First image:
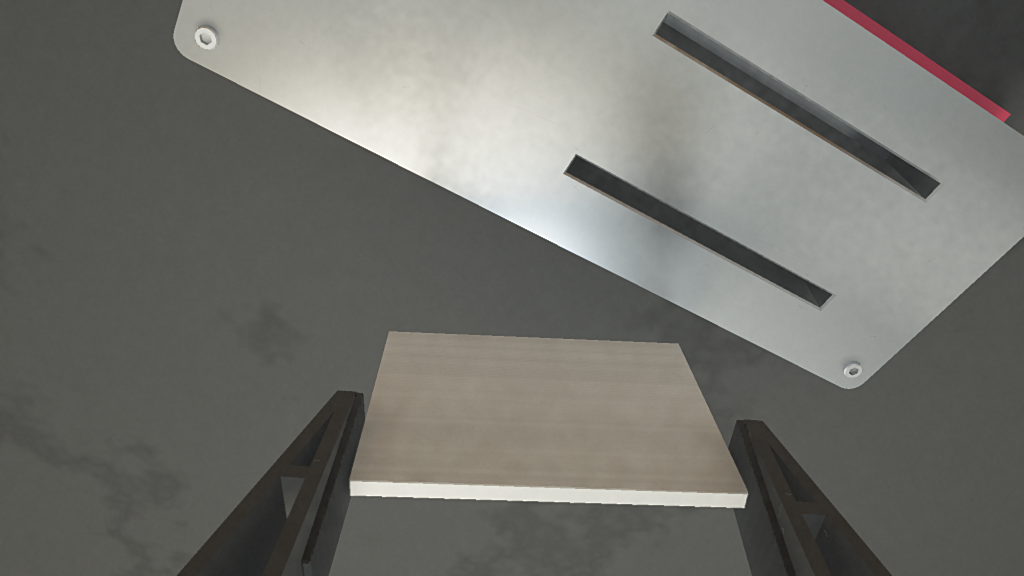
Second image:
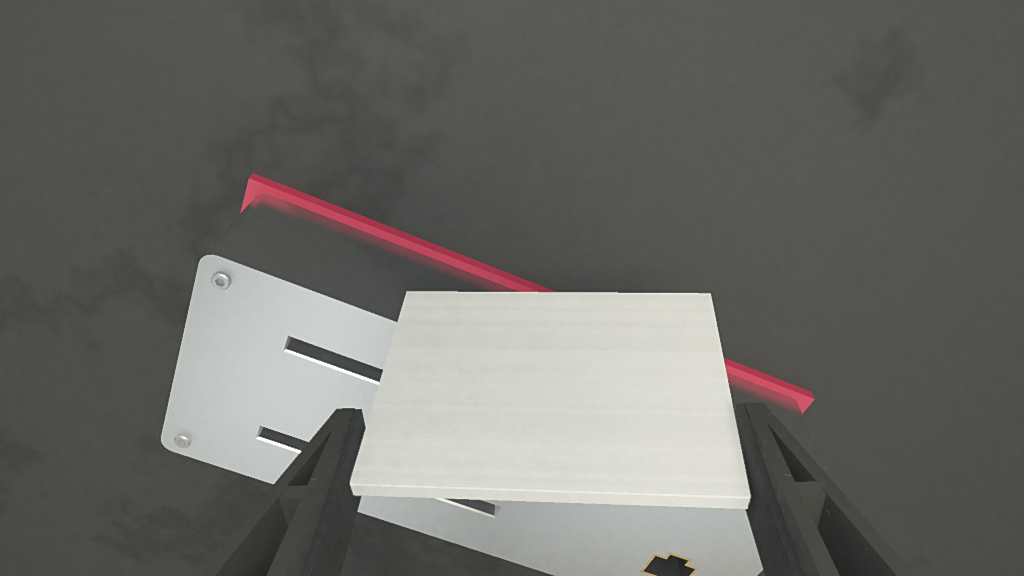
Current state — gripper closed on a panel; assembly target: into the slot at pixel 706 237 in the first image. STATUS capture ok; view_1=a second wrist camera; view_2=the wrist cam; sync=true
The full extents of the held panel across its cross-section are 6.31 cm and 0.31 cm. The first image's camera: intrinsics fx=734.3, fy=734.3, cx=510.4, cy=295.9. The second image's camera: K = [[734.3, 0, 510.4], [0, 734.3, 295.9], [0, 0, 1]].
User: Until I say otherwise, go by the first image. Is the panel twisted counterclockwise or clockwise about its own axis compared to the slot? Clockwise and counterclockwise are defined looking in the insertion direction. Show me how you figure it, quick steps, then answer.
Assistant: Across its leading end, its midline runs from [389, 337] to [677, 349]
Matched to the slot, that would run from [403, 280] to [654, 400]
So it's rolled about 26° counterclockwise
=> Counterclockwise
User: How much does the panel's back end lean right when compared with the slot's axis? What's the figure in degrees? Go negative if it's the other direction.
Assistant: +4
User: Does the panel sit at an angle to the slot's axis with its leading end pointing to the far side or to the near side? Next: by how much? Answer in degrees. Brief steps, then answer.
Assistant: Leading end at [534, 343]
30 mm back along its center line: [543, 423]
If it were straight, that would be at [535, 442]
The difference has a component of 16.1 px to the near side
At about 4.05 px/mm, that's 16.1 / 4.05 = 4.0 mm
Its back end leans asin(4.0 / 30) = 8° that way, so its leading end points to the far side
=> 8° to the far side
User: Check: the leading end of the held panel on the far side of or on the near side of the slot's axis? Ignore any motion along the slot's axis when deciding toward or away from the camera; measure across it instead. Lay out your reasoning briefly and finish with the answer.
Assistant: The first image: leading end at [534, 343], slot at [706, 237]
The second image: leading end at [555, 297], slot at [418, 390]
Let g be the gap along the axis, d the offset away from the first image's camera, and s the offset to the right in the first image
s ≈ -39.0 mm
In the first image it looks 7.5 mm out along the axis: 0.53 g + 0.82 d + 0.2 s = 7.5
In the second image it looks -25.5 mm out along the axis: 0.64 g - 0.63 d + 0.43 s = -25.5
Solving: g = 2.9 mm, d = 16.8 mm
=> Far side
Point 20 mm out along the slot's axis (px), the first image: [728, 291]
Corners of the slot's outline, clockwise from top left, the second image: [289, 337], [546, 429], [539, 440], [285, 350]
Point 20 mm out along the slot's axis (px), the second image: [403, 450]
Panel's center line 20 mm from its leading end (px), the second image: [551, 365]
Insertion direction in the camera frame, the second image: [0.06, -0.52, 0.85]
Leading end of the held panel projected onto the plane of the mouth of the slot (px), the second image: [555, 289]
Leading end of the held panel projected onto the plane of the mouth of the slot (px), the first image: [534, 334]
